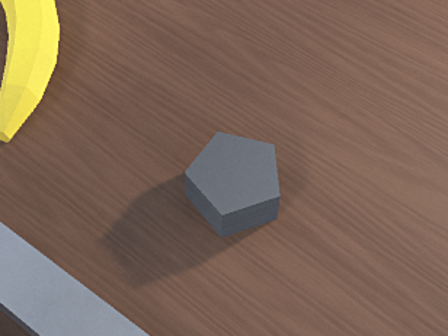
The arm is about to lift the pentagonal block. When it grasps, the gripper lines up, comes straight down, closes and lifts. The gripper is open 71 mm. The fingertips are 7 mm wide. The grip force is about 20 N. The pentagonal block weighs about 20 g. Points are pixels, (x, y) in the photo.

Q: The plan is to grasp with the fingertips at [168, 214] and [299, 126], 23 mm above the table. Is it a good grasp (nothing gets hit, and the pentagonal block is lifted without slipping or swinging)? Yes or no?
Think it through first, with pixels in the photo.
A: Way in: clear.
Between the pads: nothing. They close 3 mm short of it.
Answer: No
